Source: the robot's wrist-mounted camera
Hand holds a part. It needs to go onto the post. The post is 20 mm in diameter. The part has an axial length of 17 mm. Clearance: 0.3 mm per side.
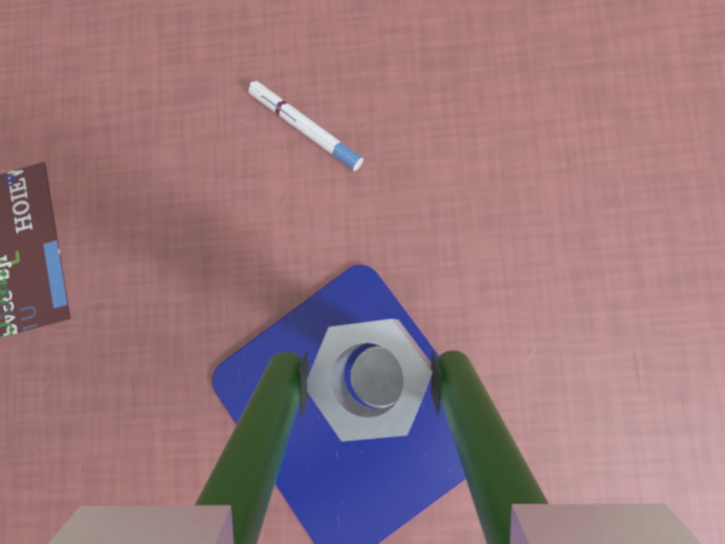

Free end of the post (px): [380, 376]
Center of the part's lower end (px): [376, 374]
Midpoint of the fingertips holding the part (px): [369, 372]
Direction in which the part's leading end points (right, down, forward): [0.18, 0.11, 0.98]
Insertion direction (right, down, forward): [0.09, 0.13, 0.99]
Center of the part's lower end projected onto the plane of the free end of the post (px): [376, 373]
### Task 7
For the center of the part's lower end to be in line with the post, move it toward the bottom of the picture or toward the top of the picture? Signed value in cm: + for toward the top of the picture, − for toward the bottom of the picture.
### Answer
-0.10
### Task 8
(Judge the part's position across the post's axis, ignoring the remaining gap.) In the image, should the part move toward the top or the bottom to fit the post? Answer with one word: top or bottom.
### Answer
bottom
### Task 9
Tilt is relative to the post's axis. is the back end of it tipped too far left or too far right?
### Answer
left
